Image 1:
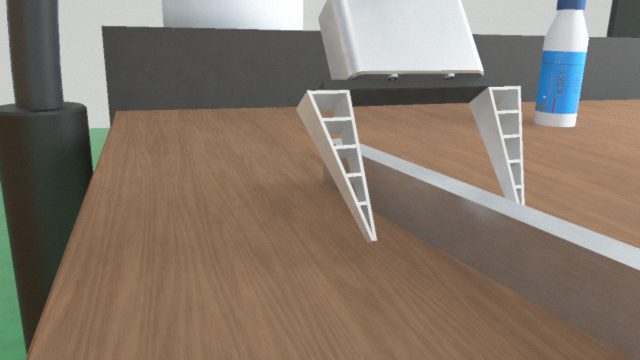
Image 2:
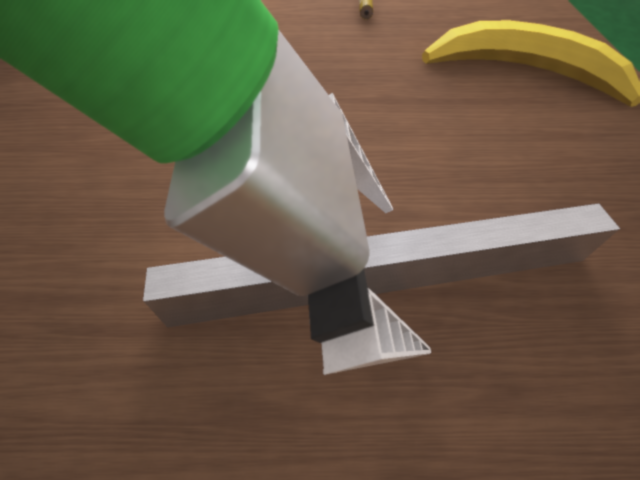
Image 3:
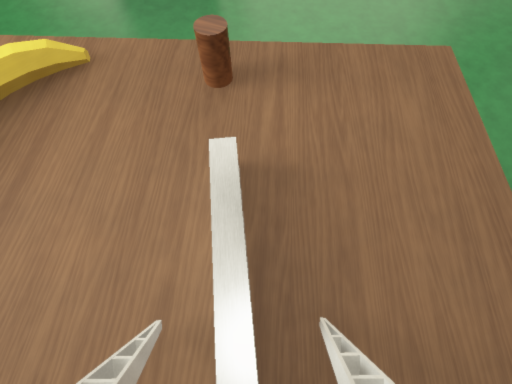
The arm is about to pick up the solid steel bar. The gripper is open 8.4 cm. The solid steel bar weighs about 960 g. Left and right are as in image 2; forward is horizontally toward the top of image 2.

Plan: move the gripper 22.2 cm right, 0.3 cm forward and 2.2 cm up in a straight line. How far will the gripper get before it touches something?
About 18.8 cm
